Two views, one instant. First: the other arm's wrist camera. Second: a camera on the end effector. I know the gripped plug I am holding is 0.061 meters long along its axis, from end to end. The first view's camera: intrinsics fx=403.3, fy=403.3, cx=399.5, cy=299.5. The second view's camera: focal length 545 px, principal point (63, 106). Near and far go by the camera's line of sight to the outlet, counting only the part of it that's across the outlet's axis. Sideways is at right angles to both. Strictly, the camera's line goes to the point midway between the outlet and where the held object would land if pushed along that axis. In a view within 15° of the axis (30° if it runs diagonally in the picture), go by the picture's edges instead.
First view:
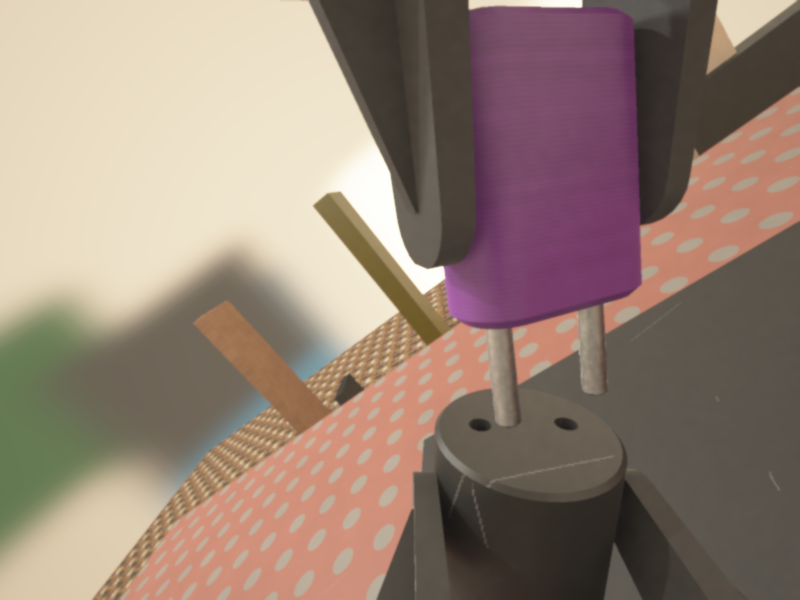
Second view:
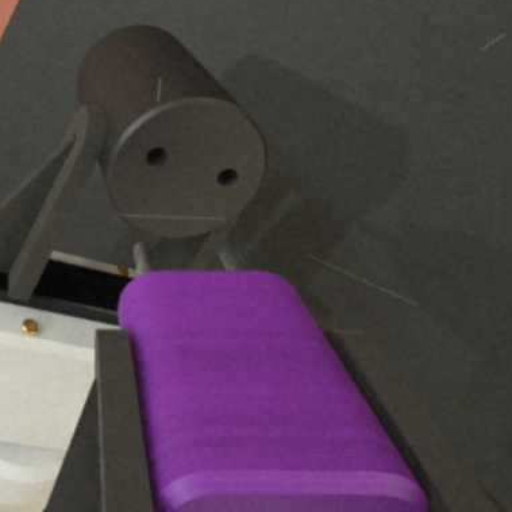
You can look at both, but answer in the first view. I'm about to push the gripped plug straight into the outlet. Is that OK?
No. Swing the gripped plug's tail end 9° right, pivoting on its leading end. Roll it 20° clockwise, as seen from its tail end. Move the gripped plug 5.3 mm left and 13.0 mm to the far side. Then slide it straight in.

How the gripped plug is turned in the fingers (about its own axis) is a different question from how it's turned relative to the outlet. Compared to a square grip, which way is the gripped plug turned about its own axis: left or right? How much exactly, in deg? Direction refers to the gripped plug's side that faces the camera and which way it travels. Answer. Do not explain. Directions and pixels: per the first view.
0°
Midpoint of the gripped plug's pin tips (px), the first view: (553, 406)
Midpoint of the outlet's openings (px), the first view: (523, 424)
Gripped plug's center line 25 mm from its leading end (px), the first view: (542, 269)
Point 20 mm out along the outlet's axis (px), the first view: (530, 340)
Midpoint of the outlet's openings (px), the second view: (192, 167)
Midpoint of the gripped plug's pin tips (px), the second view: (184, 249)
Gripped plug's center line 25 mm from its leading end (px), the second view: (213, 326)
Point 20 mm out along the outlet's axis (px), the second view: (223, 218)
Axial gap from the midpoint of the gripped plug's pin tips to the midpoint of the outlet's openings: 12.9 mm
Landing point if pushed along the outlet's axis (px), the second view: (169, 215)
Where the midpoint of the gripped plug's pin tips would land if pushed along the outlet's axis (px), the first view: (547, 467)

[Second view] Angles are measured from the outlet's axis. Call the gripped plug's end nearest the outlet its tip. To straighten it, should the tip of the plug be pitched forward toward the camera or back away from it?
The tip should be pitched forward toward the camera.

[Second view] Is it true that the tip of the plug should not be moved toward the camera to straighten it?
No
